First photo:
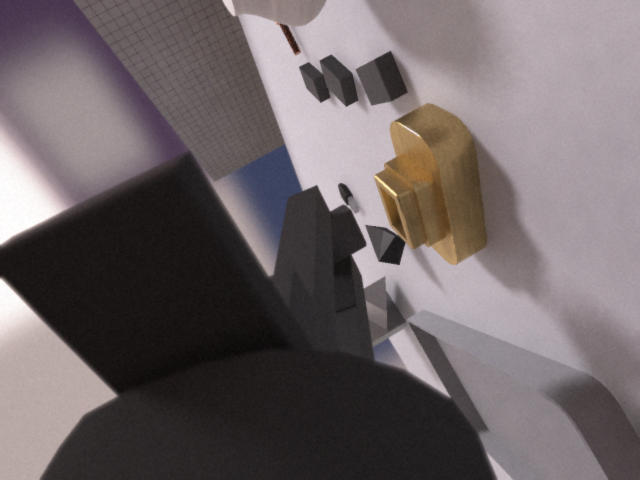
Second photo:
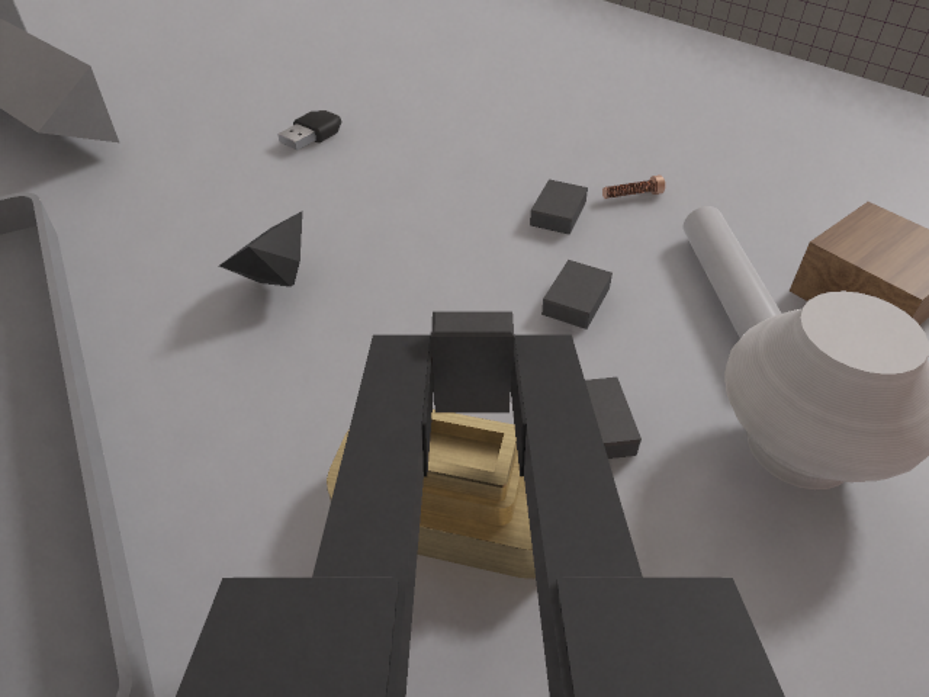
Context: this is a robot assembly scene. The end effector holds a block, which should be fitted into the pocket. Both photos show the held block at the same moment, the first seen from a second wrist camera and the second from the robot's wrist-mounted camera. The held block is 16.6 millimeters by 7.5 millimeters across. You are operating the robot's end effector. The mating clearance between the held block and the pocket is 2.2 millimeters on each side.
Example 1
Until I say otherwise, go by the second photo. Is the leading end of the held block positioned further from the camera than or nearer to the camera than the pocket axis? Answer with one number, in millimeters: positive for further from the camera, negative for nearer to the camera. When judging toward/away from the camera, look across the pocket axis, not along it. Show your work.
The second photo: tip at [471, 402], pocket at [456, 443]
The first photo: tip at [356, 224], pocket at [393, 213]
Let g be the gap along the axis, d the offset away from the second photo's camera, and s the offset to the right in the second photo
s ≈ 3.5 mm
In the second photo it looks 9.3 mm out along the axis: 0.61 g + 0.8 d - 0.01 s = 9.3
In the first photo it looks 14.0 mm out along the axis: 0.97 g + 0.22 d - 0.11 s = 14.0
Solving: g = 14.7 mm, d = 0.4 mm
Answer: +0.4
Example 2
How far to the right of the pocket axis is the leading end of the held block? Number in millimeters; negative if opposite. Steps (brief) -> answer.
Tip at [471, 402], pocket at [456, 443]
Gap along the axis ≈ 14.8 mm
Pushed straight in, it lands at [471, 442]
Its miss has a component of 14.4 px to the right
Scale that way ≈ 4.13 px/mm
Offset = 14.4 / 4.13 = 3.5 mm
Answer: +3.5
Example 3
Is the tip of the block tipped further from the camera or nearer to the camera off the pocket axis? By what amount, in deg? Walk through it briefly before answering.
If it were straight, the block would be seen about 41° from end-on
It's seen about 41° from end-on
Its rear end leans 41 - 41 = 0°
Answer: 0°
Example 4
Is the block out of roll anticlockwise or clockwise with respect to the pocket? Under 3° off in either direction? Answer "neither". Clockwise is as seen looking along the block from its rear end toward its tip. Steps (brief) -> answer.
Across its tip, its midline runs from [438, 402] to [505, 402]
Matched to the pocket, that would run from [439, 396] to [504, 408]
So it's rolled about 14° anticlockwise
Answer: Anticlockwise
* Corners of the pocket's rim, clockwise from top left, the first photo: [379, 185], [394, 200], [407, 240], [392, 224]
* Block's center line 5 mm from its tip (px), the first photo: [344, 230]
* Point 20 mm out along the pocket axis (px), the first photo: [348, 238]
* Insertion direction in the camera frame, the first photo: [0.87, -0.49, 0.07]
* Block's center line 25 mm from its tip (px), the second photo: [472, 322]
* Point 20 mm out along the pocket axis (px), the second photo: [456, 388]
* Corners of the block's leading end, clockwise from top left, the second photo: [438, 392], [504, 392], [505, 412], [438, 412]
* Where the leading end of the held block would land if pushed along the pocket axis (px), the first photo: [389, 205]
